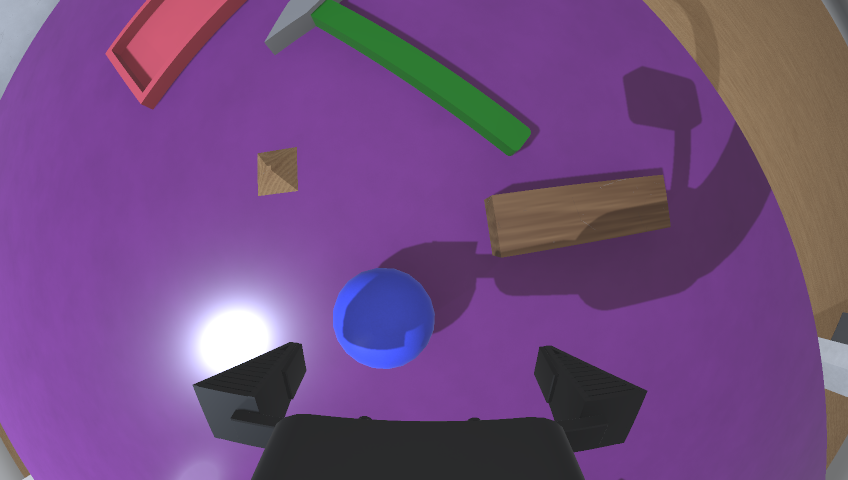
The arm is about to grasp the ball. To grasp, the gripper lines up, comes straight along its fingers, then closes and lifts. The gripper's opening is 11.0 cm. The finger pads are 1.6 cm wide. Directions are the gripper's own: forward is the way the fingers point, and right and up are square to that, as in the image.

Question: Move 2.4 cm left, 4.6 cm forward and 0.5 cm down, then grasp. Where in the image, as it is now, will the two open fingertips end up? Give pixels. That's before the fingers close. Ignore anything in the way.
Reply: [291, 317] and [474, 323]

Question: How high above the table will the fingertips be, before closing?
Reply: 3.5 cm

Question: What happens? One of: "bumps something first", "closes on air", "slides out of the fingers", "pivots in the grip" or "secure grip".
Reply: secure grip

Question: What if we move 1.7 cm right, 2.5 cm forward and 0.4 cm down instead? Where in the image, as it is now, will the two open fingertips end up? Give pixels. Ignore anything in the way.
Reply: [349, 338] and [551, 338]

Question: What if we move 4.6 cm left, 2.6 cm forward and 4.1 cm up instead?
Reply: [232, 255] and [440, 260]
